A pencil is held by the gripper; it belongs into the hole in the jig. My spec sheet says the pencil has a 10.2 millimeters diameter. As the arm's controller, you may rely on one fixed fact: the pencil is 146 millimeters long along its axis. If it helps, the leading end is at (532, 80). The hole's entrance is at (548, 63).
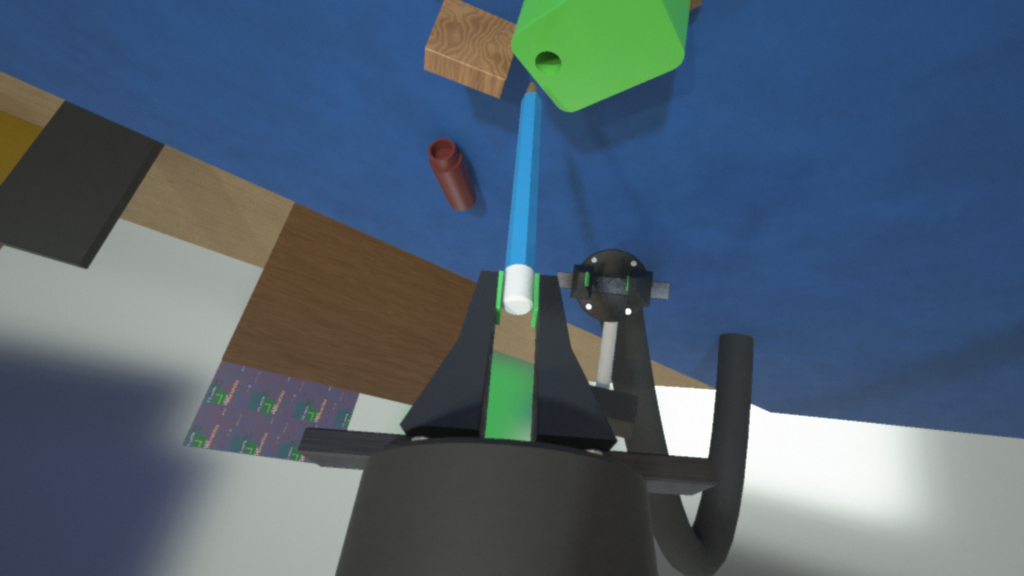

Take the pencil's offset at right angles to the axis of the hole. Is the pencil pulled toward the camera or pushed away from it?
pushed

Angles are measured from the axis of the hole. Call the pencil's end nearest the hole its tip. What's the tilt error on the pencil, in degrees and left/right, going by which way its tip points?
6° left

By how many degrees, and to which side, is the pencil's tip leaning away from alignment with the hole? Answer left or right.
6 degrees, left

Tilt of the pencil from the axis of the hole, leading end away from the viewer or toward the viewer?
Away

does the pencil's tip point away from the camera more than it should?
yes

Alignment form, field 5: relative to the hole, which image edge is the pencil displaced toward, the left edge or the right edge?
Left edge

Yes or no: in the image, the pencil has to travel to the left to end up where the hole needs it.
No

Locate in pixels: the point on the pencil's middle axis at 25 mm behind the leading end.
(531, 105)

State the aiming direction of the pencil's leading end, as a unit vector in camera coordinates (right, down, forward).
[0.07, -0.80, 0.59]

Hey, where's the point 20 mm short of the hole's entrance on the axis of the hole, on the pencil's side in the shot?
(540, 91)

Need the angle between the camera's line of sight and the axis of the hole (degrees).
42

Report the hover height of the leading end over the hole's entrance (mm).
12.0

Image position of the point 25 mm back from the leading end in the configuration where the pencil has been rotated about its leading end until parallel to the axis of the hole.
(522, 117)

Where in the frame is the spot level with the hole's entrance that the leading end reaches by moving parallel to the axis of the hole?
(537, 63)

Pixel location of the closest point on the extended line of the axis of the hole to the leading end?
(543, 80)
